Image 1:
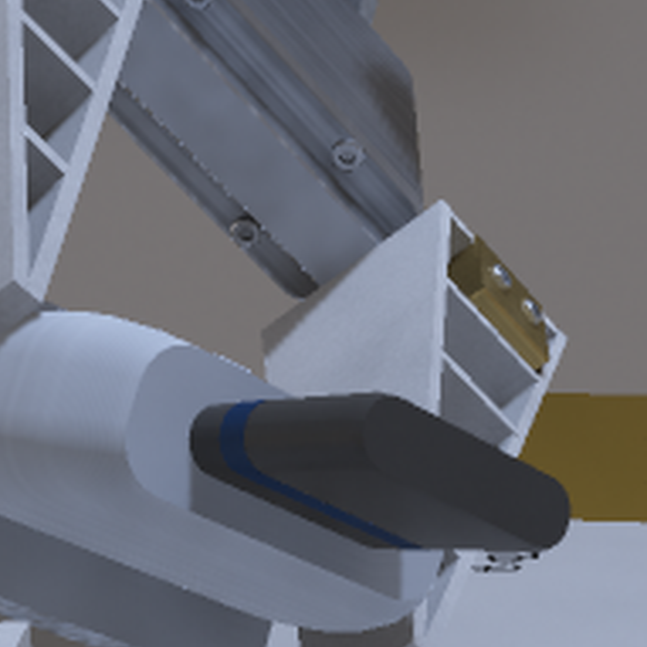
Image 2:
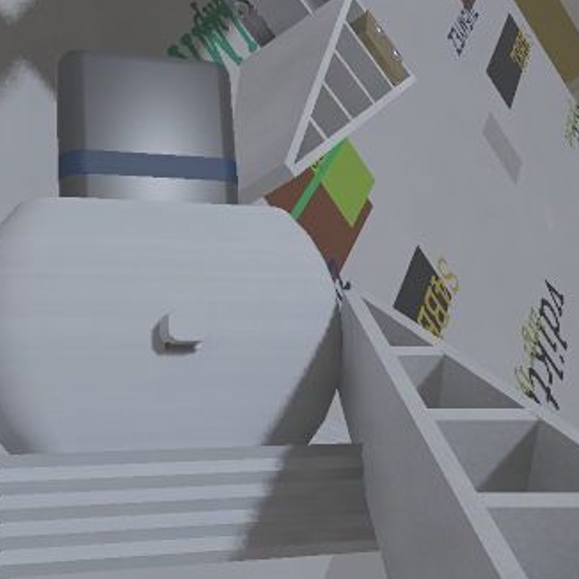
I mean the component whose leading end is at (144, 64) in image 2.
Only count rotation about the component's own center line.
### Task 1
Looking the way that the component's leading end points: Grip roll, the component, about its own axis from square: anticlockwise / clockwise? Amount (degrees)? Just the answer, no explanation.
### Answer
18° clockwise
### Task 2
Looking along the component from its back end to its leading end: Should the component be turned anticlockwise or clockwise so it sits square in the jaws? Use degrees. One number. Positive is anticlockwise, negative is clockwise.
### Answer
18
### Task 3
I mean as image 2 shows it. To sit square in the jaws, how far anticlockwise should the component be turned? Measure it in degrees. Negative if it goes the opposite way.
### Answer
18
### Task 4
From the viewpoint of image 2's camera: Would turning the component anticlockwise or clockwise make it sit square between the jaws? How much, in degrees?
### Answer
18° anticlockwise
